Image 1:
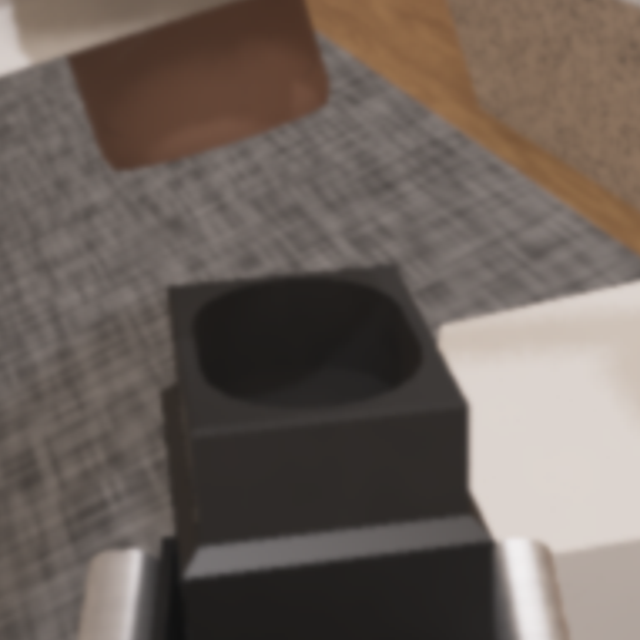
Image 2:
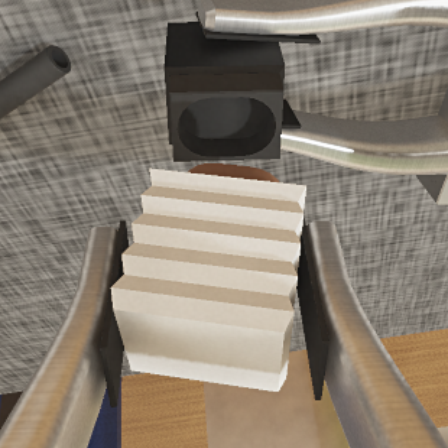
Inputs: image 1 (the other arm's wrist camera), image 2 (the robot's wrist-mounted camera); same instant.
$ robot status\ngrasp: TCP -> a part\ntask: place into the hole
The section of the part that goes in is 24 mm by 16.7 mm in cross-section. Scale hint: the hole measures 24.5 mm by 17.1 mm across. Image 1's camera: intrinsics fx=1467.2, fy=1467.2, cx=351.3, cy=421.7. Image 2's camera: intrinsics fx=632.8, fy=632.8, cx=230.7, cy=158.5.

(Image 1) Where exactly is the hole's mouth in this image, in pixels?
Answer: (304,337)
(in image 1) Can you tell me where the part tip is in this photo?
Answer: (218,130)
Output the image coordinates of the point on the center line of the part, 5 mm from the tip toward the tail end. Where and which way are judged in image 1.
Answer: (196,62)
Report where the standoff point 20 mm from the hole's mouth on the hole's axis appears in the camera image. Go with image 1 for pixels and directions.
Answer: (291,84)
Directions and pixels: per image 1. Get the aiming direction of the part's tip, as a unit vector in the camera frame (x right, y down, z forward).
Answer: [0.29, 0.91, 0.30]
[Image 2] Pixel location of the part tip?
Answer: (233,187)
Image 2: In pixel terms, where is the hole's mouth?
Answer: (226,127)
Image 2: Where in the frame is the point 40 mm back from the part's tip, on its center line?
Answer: (201,349)
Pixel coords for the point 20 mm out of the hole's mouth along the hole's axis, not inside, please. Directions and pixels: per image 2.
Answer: (231,175)
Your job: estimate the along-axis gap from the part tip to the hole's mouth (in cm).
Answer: 1.73 cm
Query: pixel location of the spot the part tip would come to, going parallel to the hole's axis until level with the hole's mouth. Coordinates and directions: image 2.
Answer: (229,146)
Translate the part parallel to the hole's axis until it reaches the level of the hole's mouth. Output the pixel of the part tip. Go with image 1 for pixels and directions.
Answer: (235,348)
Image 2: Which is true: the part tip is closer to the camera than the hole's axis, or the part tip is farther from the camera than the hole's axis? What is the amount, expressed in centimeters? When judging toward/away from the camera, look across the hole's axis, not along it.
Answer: Farther, 0.56 cm
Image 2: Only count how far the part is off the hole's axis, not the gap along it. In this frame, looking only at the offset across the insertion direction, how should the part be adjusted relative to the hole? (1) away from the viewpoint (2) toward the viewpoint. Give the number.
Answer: 2
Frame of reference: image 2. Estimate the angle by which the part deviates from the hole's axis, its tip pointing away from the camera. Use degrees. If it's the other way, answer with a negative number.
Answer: -12
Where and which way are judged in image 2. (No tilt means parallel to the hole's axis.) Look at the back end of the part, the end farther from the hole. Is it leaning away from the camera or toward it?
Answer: Away
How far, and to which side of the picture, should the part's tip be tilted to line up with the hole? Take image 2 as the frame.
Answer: 13° to the left
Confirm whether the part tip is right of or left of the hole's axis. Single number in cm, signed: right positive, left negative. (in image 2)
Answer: 0.03
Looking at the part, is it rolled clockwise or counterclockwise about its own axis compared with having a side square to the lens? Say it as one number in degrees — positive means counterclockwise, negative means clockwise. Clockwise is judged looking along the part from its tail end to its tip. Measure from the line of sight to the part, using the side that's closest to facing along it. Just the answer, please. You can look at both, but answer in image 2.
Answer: 8
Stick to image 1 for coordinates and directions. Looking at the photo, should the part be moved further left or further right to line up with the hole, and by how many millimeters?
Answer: Further right, 5.4 mm
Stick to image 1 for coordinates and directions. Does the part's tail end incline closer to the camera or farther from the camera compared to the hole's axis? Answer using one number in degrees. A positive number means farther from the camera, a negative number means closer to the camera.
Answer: 11
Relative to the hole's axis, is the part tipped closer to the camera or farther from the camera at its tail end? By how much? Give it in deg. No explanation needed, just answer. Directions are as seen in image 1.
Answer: Farther, 11 deg
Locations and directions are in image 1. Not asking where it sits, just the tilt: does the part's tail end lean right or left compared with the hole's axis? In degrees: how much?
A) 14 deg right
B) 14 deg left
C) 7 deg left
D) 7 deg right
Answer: B
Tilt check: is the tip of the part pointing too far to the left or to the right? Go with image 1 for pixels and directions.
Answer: right
